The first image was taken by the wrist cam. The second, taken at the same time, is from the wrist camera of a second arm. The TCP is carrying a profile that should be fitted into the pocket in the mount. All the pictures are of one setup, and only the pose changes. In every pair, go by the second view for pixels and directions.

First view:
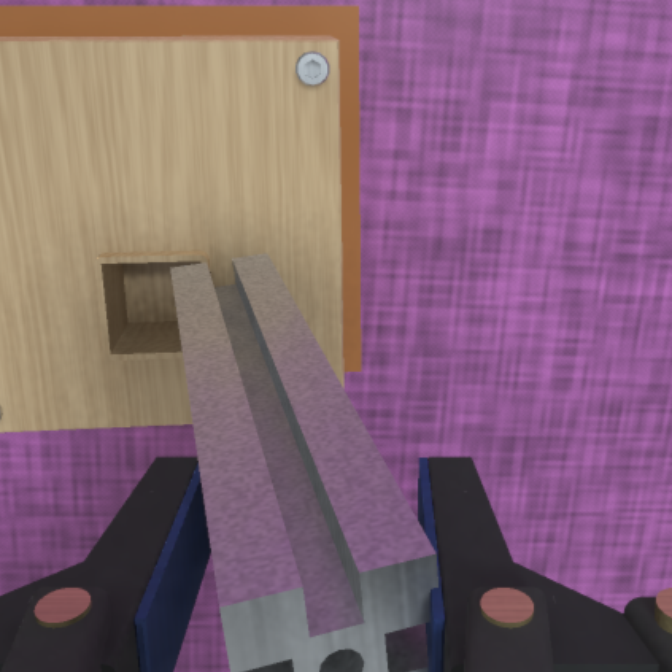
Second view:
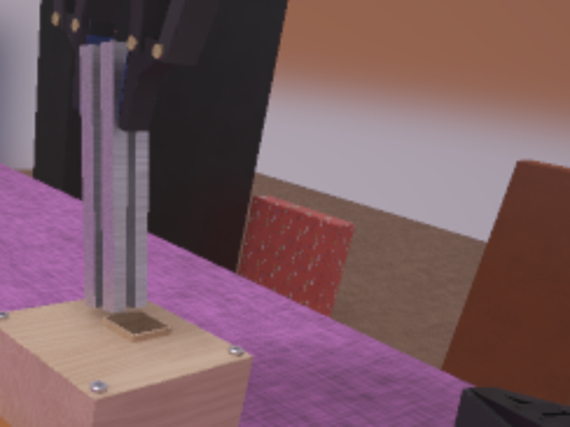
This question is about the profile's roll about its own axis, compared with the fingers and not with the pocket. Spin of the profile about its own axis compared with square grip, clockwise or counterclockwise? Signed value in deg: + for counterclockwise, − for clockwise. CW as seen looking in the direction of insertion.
5
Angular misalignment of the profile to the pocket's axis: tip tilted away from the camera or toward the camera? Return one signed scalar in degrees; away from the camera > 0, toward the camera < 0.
-8
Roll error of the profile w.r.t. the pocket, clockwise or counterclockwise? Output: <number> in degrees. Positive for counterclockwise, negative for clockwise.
5

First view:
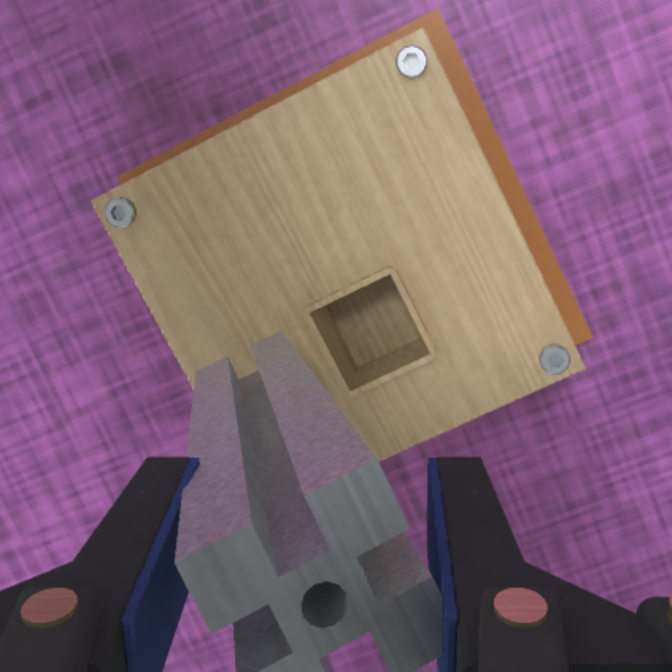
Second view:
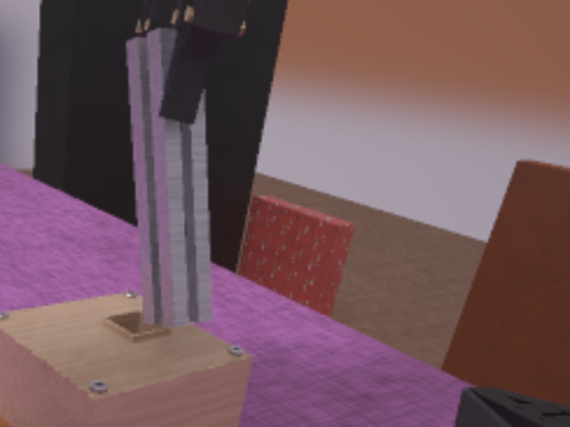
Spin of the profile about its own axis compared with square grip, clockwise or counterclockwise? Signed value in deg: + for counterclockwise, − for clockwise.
25
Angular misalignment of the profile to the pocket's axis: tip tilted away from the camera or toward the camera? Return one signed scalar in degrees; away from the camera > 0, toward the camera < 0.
-12
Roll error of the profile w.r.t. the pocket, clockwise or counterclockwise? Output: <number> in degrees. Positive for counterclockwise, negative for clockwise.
-2
